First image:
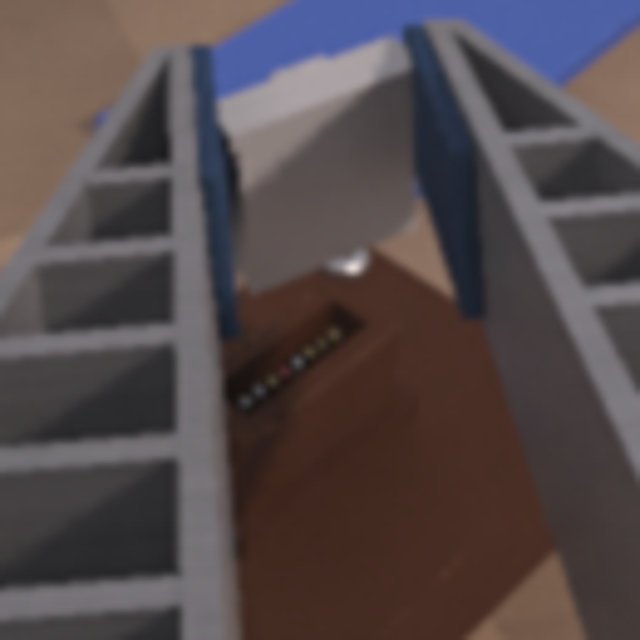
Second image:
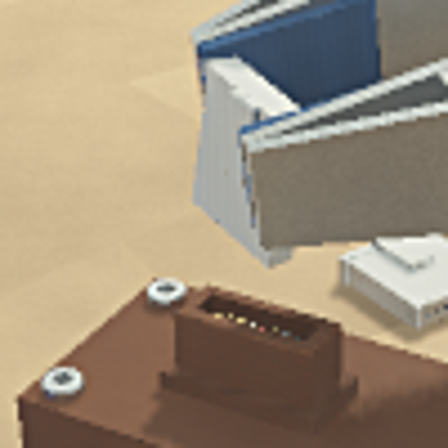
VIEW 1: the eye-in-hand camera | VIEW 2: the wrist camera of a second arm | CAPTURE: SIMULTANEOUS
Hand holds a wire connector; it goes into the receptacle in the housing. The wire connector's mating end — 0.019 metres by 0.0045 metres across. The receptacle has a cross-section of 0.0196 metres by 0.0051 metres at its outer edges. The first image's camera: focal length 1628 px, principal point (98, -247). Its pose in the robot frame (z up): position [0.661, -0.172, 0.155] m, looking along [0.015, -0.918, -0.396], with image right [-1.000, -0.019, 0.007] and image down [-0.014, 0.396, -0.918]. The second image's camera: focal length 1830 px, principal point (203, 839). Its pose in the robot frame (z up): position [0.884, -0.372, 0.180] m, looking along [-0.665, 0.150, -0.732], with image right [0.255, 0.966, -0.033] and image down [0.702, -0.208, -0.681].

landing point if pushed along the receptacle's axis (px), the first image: (318, 345)
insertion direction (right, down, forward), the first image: [-0.01, 0.92, 0.40]
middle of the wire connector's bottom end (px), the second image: (240, 231)
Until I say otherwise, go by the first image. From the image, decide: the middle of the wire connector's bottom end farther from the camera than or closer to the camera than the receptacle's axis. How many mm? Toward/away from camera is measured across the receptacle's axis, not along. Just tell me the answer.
farther, 2 mm
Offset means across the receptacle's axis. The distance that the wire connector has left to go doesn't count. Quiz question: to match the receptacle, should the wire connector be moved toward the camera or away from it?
Toward it
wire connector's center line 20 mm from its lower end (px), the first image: (316, 102)
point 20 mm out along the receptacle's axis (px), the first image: (302, 202)
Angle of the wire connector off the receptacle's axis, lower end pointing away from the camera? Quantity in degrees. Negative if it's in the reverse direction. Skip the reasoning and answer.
+8
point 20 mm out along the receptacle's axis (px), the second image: (255, 195)
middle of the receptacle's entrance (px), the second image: (257, 317)
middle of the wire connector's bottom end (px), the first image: (326, 247)
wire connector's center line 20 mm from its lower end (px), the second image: (259, 108)
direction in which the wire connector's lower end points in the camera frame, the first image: [0.12, 0.86, 0.50]
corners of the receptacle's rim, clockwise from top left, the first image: (210, 389), (333, 299), (369, 324), (246, 417)
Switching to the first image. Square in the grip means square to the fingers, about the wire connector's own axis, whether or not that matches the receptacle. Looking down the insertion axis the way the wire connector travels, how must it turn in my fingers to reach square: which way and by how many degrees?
Clockwise, 21 degrees
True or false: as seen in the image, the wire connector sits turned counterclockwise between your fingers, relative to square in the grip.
True
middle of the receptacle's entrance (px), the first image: (292, 355)
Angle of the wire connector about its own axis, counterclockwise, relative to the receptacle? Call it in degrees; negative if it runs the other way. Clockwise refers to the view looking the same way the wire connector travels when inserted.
-21
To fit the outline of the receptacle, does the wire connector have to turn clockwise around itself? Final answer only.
no
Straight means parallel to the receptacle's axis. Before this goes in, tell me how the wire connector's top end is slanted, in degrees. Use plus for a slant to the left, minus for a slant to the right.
+6°
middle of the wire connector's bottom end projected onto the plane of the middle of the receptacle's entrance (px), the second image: (242, 309)
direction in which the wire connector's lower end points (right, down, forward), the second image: [-0.12, 0.61, 0.78]
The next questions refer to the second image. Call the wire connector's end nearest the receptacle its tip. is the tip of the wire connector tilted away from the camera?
yes
